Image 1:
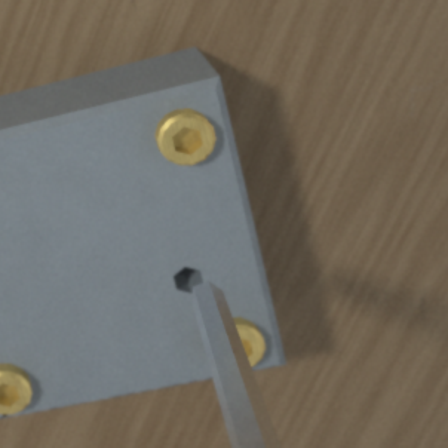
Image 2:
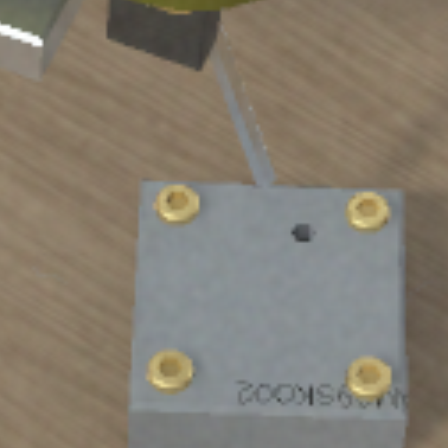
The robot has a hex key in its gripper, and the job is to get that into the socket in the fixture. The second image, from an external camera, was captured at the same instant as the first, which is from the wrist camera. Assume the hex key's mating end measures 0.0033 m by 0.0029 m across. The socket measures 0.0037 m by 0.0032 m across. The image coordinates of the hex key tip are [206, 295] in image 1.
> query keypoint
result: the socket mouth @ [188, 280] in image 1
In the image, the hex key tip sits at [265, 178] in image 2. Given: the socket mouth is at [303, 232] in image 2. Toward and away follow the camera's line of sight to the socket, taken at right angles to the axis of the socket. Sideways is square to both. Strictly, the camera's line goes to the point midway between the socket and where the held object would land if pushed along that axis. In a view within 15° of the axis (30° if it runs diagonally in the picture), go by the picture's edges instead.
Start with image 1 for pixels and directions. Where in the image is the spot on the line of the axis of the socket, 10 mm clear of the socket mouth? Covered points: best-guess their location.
[209, 331]

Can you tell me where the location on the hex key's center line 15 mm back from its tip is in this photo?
[227, 359]

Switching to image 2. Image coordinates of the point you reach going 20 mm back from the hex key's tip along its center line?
[237, 100]

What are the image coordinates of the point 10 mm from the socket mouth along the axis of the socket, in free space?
[307, 192]

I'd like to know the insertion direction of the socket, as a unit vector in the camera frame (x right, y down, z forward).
[-0.07, 0.57, 0.82]

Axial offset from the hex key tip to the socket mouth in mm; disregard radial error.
12.6 mm

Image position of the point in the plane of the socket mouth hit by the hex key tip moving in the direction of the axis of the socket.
[261, 229]

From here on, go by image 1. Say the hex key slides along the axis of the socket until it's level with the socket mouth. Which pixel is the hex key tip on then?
[179, 235]

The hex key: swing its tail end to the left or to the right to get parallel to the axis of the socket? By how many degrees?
2° right

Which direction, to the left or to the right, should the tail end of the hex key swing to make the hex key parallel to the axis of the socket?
Right

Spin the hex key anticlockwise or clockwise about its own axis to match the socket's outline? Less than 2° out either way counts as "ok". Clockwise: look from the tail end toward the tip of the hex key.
Anticlockwise

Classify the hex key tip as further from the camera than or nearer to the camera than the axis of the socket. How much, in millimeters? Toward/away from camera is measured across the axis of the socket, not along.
6.0 mm nearer

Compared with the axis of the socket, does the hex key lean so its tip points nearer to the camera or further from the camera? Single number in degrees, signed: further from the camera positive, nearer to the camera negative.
14

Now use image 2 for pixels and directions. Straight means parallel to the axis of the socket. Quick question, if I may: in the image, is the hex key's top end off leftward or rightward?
It is off 13° leftward.

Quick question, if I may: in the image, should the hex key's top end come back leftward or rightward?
It should come back 13° rightward.
